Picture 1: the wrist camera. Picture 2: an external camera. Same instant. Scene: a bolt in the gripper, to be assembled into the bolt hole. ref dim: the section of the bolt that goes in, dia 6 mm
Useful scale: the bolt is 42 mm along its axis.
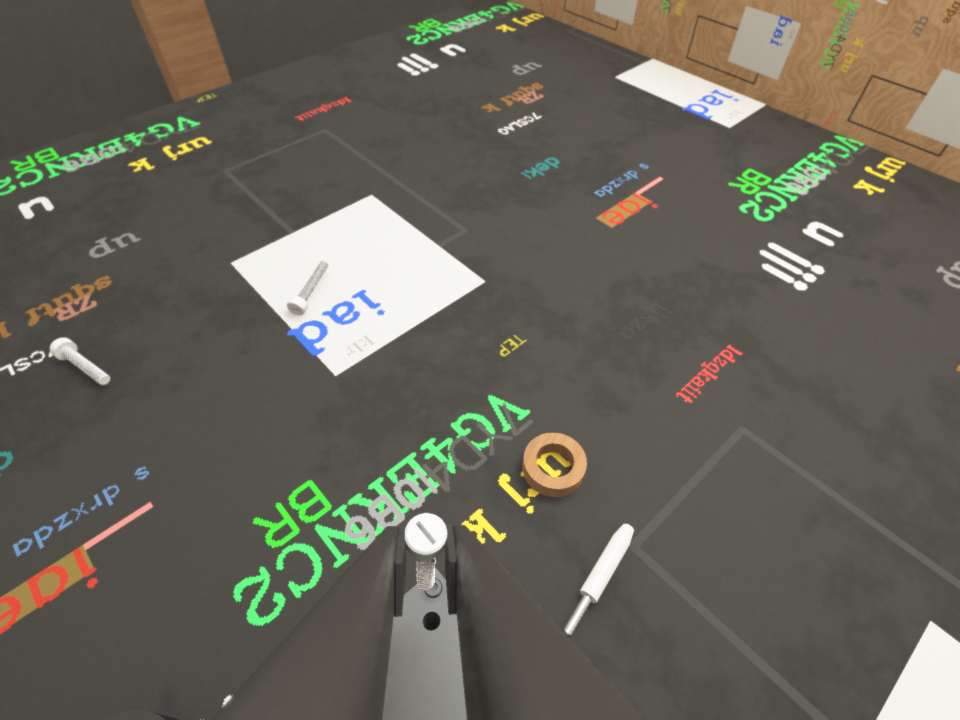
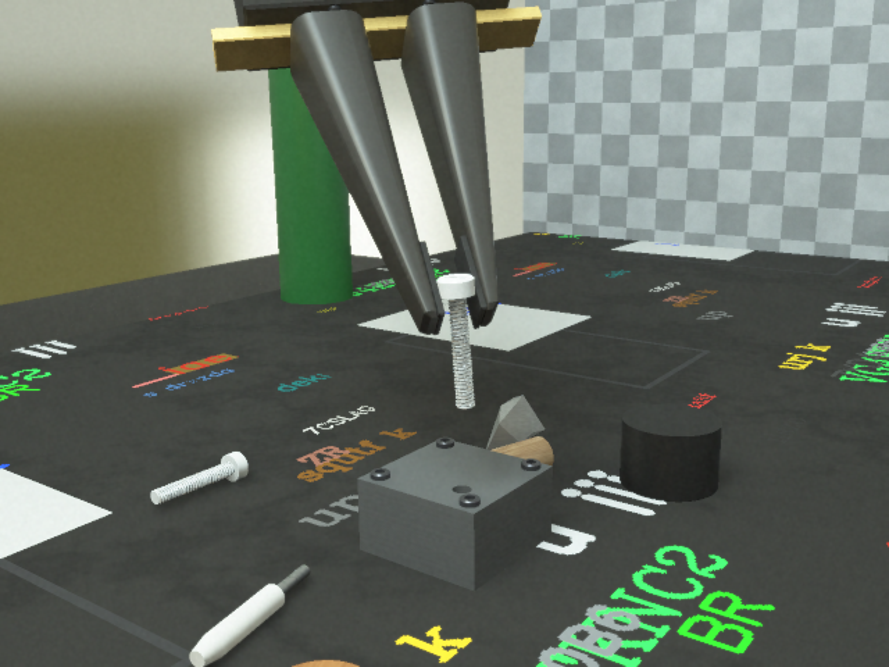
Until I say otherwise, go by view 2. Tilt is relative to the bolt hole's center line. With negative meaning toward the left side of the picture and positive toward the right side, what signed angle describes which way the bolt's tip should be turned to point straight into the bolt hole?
-4°
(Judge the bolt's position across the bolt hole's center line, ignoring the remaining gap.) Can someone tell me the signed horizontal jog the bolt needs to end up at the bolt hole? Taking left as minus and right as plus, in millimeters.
-1.4 mm
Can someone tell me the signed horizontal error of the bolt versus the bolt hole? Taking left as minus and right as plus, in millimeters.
+1.4 mm
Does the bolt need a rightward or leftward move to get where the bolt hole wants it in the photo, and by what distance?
Leftward, 1.4 mm
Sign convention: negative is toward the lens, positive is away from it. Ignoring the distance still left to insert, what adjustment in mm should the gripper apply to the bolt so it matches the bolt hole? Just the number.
4.8
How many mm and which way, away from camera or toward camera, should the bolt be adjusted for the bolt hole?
4.8 mm away from the camera.
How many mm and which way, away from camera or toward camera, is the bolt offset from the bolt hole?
4.8 mm toward the camera.
